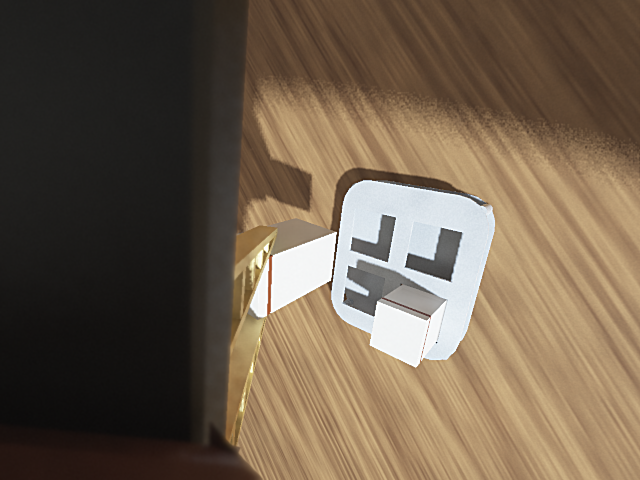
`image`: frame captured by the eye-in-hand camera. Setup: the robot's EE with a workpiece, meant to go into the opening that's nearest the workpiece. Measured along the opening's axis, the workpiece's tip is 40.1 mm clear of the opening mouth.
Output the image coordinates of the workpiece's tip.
[313, 248]
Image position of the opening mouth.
[371, 234]
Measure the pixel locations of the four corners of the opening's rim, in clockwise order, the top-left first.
[354, 208], [396, 217], [388, 262], [349, 250]
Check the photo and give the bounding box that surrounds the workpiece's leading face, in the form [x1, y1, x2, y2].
[293, 218, 336, 280]
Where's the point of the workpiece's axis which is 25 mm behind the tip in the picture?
[273, 264]
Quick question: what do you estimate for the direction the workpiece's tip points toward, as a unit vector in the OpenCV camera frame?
[0.61, -0.25, 0.75]
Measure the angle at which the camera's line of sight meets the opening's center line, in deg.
29°
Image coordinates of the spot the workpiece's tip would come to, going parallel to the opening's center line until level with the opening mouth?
[357, 235]
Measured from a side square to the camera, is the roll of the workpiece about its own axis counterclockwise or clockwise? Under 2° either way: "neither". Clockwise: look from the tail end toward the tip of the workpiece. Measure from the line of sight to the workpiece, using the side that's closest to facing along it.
Clockwise
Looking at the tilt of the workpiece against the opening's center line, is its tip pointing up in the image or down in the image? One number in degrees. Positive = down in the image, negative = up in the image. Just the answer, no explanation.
-4
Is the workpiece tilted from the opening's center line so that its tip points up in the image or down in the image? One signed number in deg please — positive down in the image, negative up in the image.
-4
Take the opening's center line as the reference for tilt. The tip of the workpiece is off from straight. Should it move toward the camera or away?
away
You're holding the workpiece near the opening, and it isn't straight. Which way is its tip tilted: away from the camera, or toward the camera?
toward
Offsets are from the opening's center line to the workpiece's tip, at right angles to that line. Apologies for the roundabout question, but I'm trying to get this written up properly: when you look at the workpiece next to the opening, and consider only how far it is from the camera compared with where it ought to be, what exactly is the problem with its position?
It's too far from the camera
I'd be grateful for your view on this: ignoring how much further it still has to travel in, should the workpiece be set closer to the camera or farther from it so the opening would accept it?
closer
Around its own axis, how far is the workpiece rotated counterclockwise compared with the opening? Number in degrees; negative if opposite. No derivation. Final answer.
-3
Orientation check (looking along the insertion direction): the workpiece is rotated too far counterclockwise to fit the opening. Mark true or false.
False
